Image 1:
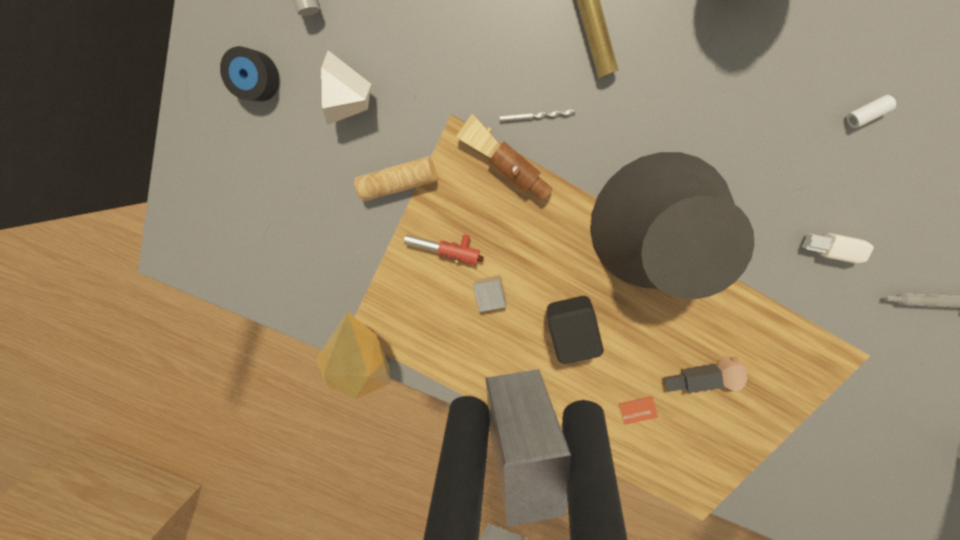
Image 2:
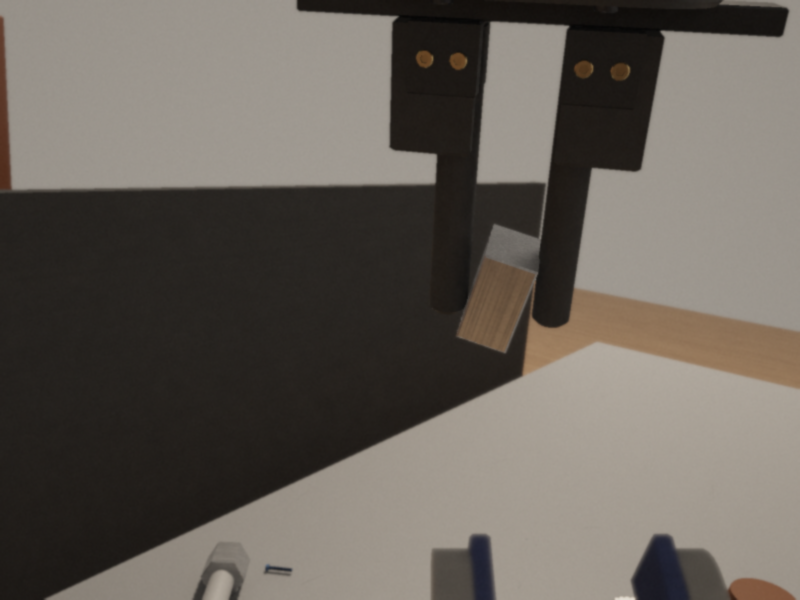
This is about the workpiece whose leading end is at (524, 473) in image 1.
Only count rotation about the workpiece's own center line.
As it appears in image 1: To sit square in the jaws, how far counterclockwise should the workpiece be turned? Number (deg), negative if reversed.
-13.7

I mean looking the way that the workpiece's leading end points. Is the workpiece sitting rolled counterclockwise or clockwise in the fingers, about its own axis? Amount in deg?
Counterclockwise, 13.7°

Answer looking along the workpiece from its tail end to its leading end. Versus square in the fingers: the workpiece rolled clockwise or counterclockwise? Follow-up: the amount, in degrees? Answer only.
Counterclockwise, 13.7°

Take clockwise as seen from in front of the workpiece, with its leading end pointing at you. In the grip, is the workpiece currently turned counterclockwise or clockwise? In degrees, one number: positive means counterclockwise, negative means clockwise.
-13.7
